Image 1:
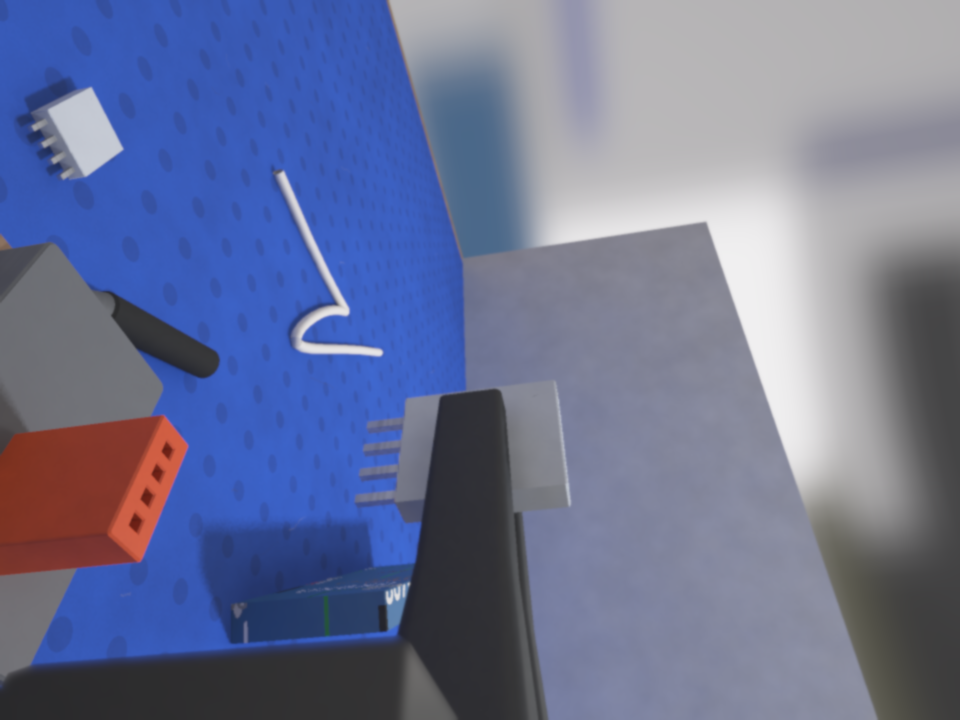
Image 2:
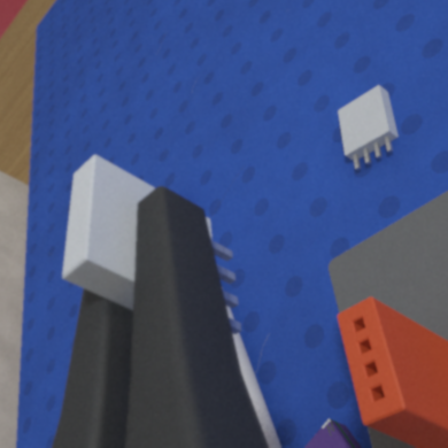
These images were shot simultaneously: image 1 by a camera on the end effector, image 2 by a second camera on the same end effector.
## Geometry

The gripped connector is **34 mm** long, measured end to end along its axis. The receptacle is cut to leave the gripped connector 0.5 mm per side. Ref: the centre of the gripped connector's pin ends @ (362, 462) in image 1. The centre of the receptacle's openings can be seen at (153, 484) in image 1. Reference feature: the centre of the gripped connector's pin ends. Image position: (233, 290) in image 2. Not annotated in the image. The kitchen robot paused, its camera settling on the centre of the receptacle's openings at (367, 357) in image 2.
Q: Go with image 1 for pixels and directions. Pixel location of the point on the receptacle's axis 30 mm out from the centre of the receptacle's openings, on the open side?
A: (315, 466)

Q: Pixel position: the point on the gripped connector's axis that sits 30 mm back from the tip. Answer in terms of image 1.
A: (540, 442)

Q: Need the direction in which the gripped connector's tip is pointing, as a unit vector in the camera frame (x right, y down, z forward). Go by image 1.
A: [-0.98, 0.13, 0.13]

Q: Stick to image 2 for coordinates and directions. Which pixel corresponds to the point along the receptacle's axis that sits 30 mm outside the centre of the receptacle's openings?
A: (265, 305)

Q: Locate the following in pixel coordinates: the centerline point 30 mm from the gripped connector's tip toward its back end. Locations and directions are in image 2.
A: (97, 221)

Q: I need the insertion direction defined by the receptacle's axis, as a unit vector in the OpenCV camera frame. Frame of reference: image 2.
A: [0.77, 0.45, 0.44]

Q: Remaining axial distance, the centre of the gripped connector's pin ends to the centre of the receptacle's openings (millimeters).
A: 38.4 mm

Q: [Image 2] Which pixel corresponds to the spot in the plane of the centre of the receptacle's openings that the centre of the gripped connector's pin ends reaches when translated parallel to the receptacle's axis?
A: (367, 358)

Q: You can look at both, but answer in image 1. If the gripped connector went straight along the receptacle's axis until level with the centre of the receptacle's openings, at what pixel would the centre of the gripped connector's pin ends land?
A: (152, 486)
